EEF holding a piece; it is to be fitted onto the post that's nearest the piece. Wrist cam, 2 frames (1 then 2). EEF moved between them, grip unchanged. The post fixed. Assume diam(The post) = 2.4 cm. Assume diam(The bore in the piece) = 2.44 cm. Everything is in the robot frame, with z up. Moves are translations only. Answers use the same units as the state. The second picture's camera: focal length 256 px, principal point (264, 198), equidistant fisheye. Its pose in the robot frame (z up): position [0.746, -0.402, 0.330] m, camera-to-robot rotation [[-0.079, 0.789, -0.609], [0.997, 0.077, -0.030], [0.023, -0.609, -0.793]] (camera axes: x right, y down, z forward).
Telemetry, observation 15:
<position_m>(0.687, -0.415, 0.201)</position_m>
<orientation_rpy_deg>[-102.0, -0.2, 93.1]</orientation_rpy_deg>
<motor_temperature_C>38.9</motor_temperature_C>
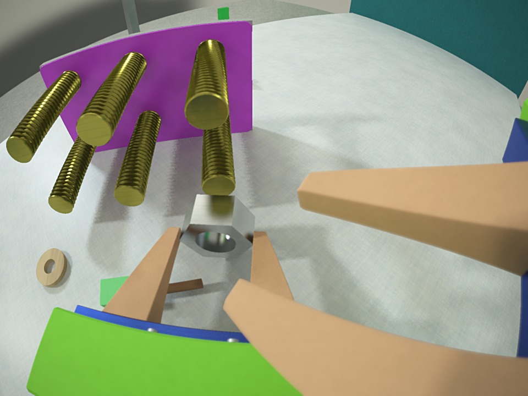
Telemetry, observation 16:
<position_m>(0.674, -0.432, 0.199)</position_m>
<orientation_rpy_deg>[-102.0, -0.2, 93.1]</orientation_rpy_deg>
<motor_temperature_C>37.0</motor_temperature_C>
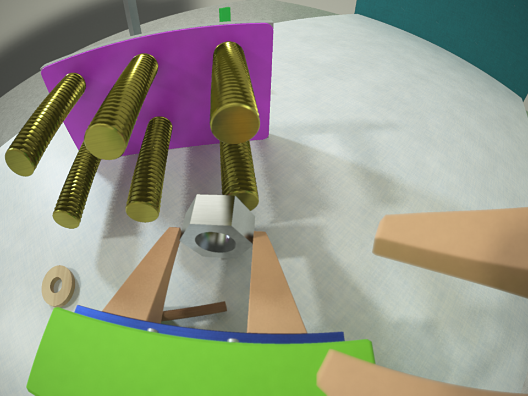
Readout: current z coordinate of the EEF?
0.199
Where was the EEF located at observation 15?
(0.687, -0.415, 0.201)
